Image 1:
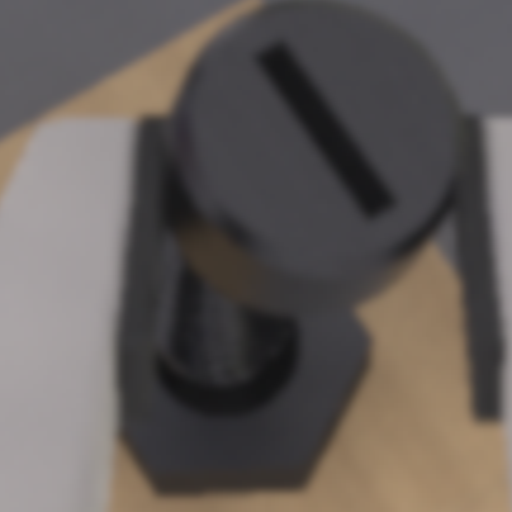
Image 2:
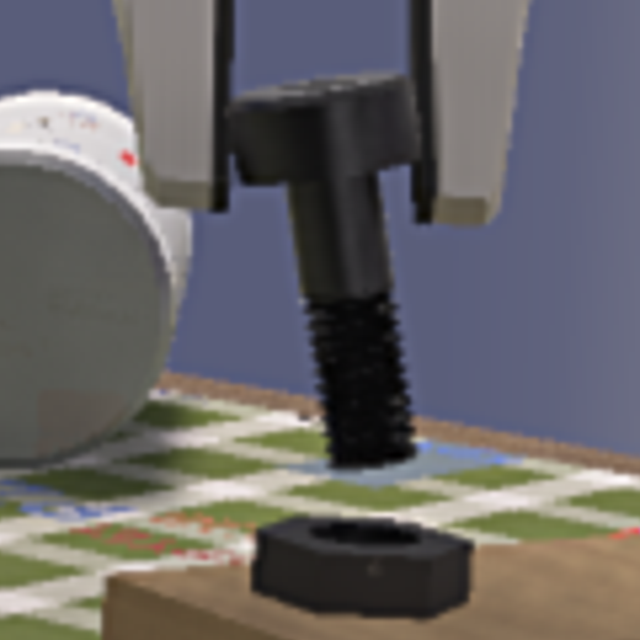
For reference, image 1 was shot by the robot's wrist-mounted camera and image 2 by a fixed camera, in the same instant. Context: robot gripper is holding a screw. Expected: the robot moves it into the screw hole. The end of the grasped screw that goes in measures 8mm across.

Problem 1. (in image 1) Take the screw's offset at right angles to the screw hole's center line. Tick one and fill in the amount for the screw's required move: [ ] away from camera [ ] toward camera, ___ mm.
Away from camera, 0.6 mm

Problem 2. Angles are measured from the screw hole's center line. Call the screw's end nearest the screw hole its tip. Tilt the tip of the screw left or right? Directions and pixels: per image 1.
Right

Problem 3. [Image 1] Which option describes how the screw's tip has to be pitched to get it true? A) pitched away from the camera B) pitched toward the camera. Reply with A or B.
B
